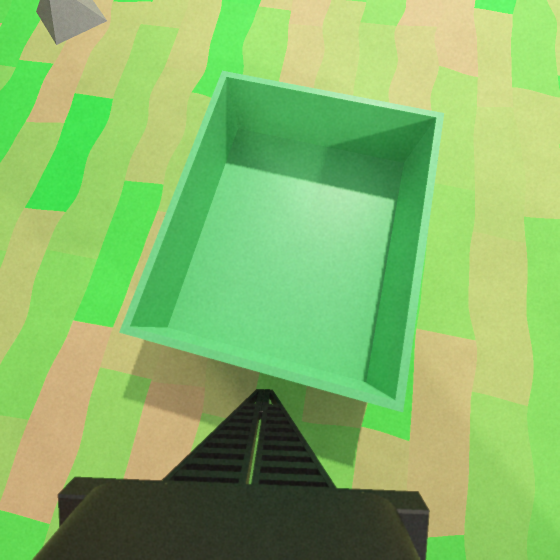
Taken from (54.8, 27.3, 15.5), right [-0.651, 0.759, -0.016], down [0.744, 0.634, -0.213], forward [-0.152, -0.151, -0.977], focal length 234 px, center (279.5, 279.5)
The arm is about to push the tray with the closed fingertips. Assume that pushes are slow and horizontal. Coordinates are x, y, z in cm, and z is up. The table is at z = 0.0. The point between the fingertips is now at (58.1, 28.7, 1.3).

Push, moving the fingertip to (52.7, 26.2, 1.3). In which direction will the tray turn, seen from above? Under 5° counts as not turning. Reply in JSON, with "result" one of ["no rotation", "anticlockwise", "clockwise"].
{"result": "no rotation"}

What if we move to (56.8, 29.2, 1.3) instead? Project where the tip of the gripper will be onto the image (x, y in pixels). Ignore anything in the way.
(286, 379)
